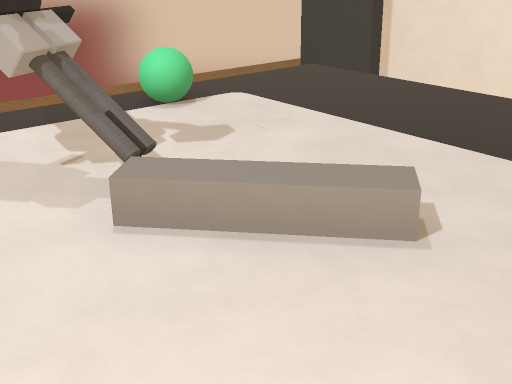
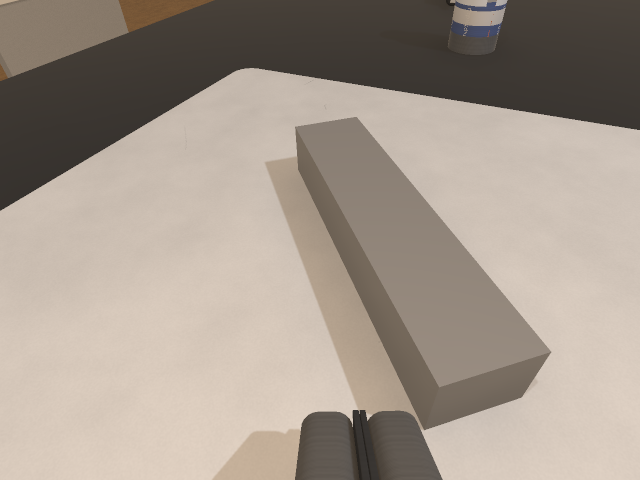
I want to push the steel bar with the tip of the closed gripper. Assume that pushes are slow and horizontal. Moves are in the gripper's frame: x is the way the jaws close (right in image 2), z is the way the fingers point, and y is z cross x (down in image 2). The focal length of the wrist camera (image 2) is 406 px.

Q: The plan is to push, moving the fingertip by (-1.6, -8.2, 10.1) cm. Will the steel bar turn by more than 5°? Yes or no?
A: No

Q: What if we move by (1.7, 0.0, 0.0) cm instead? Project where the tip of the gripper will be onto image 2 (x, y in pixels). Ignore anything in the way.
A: (423, 426)

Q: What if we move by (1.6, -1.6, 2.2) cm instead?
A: (404, 340)

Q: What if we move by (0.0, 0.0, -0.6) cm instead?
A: (361, 439)

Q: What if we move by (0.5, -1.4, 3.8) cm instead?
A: (364, 333)
